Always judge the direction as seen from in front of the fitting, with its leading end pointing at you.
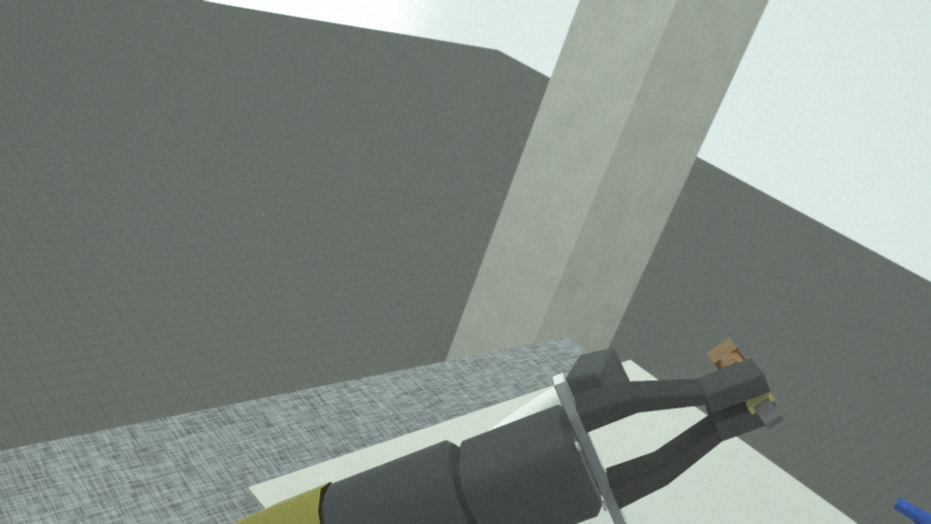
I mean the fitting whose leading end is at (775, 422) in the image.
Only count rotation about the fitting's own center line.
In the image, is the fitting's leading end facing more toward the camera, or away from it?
Toward
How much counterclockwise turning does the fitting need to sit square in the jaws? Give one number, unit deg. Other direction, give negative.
-14
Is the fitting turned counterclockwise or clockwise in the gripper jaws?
Counterclockwise
